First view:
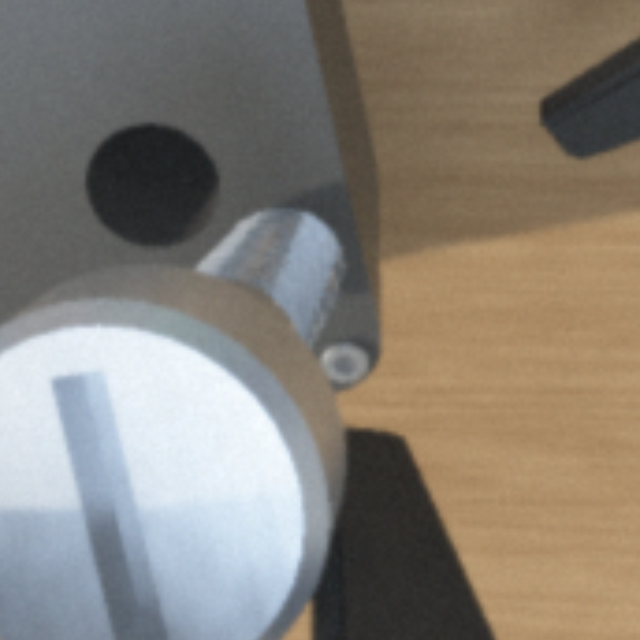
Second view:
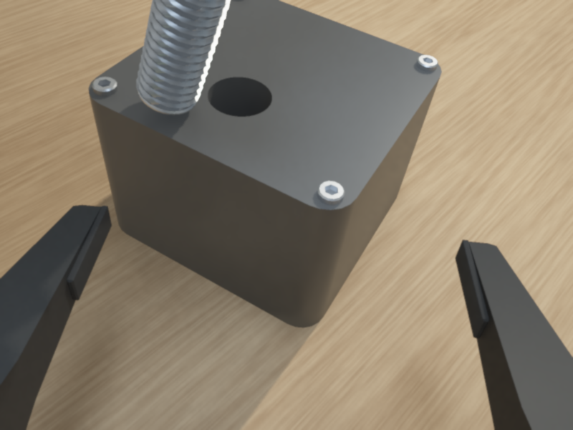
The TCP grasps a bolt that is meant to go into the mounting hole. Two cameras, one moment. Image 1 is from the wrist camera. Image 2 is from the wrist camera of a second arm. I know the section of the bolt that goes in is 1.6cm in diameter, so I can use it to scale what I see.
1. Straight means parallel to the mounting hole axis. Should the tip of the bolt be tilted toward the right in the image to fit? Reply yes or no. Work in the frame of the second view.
yes
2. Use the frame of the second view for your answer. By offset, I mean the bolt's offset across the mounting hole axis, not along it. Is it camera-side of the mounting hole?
Yes.
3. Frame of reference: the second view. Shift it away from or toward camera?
Away
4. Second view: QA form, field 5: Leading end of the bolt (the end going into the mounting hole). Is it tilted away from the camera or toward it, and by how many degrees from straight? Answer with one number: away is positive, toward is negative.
9°
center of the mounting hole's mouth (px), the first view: (152, 187)
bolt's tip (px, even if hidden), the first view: (284, 266)
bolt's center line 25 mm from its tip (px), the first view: (253, 309)
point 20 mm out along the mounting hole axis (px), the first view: (131, 258)
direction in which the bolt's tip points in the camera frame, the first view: [0.23, -0.27, 0.93]
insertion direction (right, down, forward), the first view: [0.13, -0.53, 0.84]
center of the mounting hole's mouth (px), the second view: (240, 96)
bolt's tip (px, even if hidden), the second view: (167, 92)
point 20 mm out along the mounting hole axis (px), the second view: (242, 29)
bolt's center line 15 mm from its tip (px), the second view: (178, 48)
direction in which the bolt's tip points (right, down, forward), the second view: [-0.35, 0.51, 0.78]
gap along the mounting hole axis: 4.2 mm
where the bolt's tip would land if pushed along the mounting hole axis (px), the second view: (168, 105)
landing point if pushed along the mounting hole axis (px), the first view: (285, 251)
